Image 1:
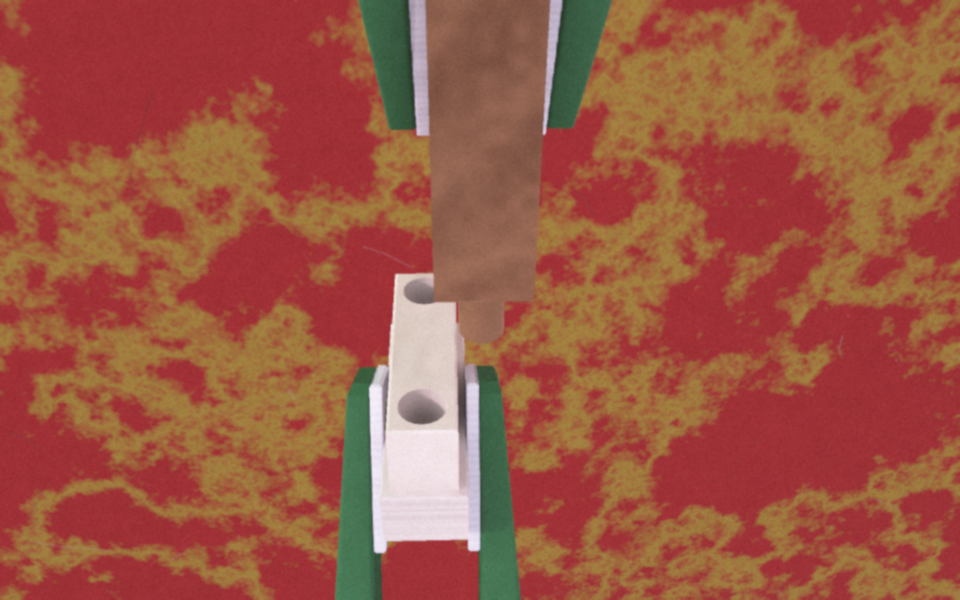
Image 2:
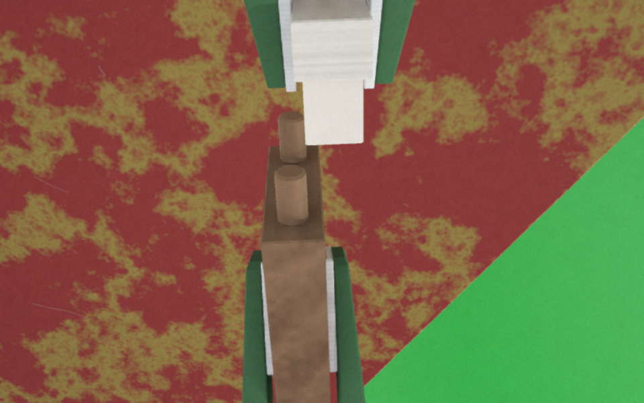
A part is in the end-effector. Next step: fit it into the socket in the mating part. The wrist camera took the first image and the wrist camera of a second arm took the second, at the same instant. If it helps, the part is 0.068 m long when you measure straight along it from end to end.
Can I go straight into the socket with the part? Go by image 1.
Not yet. Move the part 9 mm left and 5 mm towards the camera. Then slide it straight in.
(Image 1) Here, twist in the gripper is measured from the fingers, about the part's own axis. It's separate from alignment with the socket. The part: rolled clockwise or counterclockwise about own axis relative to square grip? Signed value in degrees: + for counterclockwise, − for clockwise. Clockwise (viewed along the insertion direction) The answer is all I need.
0.0
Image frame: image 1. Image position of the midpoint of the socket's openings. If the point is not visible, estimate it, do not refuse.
[423, 344]
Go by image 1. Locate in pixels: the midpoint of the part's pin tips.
[478, 274]
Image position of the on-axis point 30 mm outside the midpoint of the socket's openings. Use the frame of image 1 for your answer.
[417, 189]
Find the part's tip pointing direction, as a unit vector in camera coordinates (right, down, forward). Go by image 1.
[-0.01, 0.78, 0.62]
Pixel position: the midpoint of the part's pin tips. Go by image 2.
[290, 140]
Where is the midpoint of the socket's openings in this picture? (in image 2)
[329, 104]
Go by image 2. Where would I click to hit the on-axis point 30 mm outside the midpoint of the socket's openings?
[332, 221]
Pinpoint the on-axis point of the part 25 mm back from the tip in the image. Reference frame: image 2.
[296, 231]
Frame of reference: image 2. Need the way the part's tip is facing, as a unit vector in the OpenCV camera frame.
[-0.03, -0.85, -0.52]
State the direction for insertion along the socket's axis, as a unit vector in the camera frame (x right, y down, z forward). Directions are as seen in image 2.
[-0.03, -0.85, -0.52]
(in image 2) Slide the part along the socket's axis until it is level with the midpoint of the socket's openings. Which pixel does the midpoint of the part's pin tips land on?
[287, 97]
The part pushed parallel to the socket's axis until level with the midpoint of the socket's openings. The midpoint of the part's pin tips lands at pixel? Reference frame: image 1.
[477, 324]
